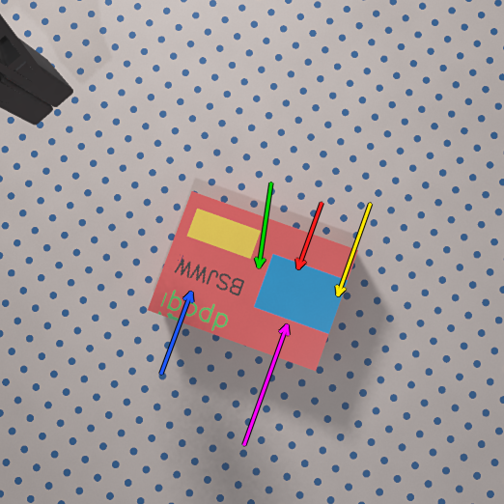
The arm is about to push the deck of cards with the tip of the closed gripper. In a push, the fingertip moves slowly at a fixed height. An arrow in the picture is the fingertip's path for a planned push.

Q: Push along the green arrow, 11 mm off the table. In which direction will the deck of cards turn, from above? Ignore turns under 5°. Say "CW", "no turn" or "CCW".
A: no turn
